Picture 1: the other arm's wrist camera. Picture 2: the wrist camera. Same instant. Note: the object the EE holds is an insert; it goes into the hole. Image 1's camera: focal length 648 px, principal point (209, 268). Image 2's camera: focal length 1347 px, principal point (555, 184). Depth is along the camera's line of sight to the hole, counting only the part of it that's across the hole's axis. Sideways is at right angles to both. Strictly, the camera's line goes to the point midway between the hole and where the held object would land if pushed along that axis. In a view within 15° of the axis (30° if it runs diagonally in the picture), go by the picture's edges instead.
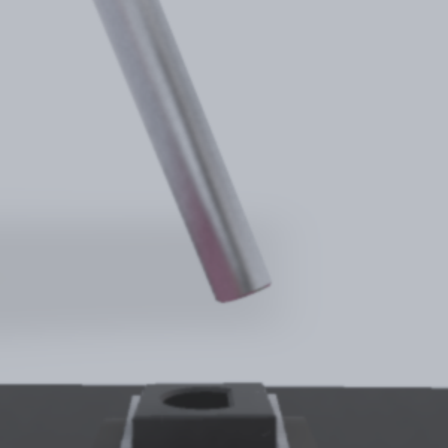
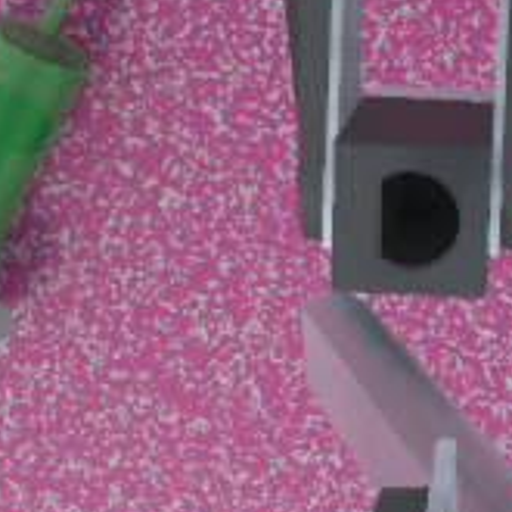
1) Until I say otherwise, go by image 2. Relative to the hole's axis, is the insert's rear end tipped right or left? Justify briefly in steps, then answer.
Tip at (330, 338)
30 mm back along its center line: (399, 430)
If it were straight, that would be at (286, 446)
The difference has a component of 100.8 px right
At about 9.95 px/mm, that's 100.8 / 9.95 = 10.1 mm
Its rear end leans asin(10.1 / 30) = 20° that way, so its tip points left
Answer: right
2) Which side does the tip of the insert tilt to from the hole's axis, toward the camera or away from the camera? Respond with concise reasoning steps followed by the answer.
Tip at (330, 338)
30 mm back along its center line: (399, 430)
If it were straight, that would be at (286, 446)
The difference has a component of 42.9 px toward the camera
At about 9.18 px/mm, that's 42.9 / 9.18 = 4.7 mm
Its rear end leans asin(4.7 / 30) = 9° that way, so its tip points away from the camera
Answer: away
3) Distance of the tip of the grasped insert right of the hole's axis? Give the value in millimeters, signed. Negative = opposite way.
-4.3
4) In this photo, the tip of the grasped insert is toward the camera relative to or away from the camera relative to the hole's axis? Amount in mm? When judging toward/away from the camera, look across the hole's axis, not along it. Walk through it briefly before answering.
Image 2: tip at (330, 338), hole at (410, 221)
Image 1: tip at (249, 290), hole at (204, 397)
Let g be the gap along the axis, d the offset away from image 2's camera, and s the offset to the right in image 2
s ≈ -4.3 mm
In image 2 it looks 16.4 mm out along the axis: 0.29 g + 0.96 d + 0.04 s = 16.4
In image 1 it looks 18.0 mm out along the axis: 0.97 g + 0.24 d + 0.08 s = 18.0
Solving: g = 15.8 mm, d = 12.5 mm
Answer: away, 12.5 mm
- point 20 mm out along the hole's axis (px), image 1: (203, 270)
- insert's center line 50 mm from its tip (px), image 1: (136, 11)
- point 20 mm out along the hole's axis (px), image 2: (395, 268)
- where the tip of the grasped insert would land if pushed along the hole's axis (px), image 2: (348, 295)
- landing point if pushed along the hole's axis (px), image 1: (250, 381)
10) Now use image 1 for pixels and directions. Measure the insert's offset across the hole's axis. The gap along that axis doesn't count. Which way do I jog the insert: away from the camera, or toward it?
toward
